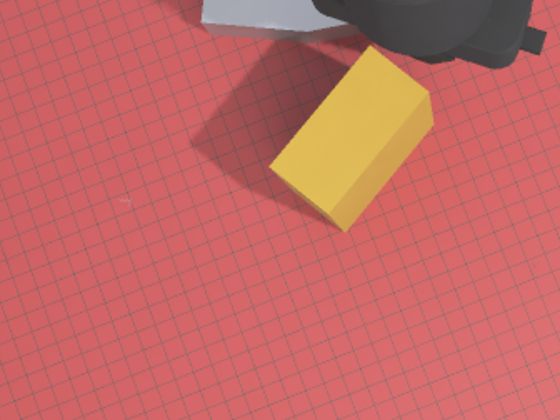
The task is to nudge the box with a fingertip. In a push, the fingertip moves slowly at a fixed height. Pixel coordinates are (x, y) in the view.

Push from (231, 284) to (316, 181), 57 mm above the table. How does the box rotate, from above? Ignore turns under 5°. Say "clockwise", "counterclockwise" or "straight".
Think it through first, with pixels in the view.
In the view, it goes mostly up.
The center of mass is at (356, 144). Projected to the push's height, it's at (353, 136).
The push's line passes through the center of mass.
Pushing up, through the center of mass, slides it with almost no turn.
Answer: straight
